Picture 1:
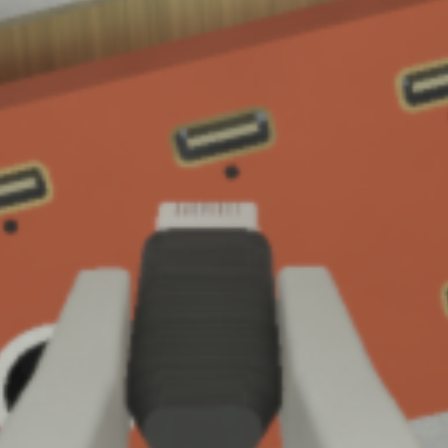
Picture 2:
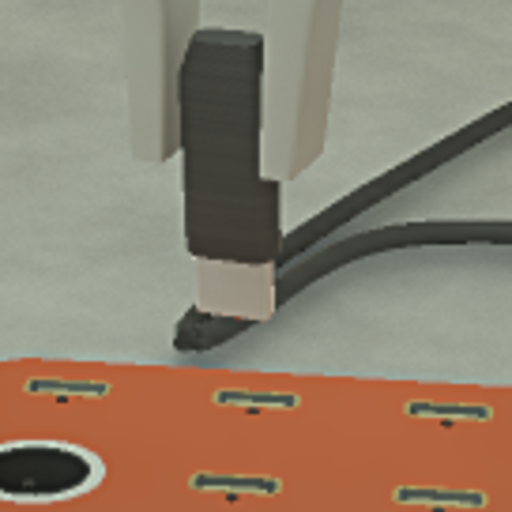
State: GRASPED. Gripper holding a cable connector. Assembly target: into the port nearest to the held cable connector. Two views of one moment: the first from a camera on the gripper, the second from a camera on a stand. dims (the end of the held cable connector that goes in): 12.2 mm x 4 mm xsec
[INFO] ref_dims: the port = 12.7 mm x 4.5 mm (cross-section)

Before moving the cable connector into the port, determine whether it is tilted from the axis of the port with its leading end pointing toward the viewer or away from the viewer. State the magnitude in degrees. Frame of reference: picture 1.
toward, 6 degrees
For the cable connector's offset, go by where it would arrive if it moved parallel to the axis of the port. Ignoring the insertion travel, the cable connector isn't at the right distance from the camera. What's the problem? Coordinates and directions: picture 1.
It's too far from the camera.
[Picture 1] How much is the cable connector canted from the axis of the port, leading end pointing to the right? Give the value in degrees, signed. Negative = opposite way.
1
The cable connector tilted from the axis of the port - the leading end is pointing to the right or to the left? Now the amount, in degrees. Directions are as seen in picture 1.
right, 1 degree
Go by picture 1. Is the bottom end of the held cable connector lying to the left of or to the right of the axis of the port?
left
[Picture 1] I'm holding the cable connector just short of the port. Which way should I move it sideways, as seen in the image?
Right.
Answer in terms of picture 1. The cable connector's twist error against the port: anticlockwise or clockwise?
The twist error is clockwise.
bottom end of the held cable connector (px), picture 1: [208, 216]
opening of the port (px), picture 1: [222, 136]
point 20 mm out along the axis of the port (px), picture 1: [225, 183]
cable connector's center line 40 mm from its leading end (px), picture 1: [203, 397]
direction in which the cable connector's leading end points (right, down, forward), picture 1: [-0.01, -0.39, 0.92]
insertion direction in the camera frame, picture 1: [-0.02, -0.30, 0.95]
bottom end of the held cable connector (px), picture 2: [235, 311]
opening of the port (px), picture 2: [256, 399]
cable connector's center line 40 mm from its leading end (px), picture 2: [228, 72]
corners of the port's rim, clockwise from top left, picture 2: [219, 391], [296, 395], [293, 407], [216, 402]
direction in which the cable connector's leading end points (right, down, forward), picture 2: [0.05, 0.80, 0.60]
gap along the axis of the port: 17.1 mm
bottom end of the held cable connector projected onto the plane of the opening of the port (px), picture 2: [233, 409]
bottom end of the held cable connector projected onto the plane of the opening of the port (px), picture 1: [207, 173]
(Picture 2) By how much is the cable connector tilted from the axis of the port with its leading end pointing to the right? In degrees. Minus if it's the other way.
3
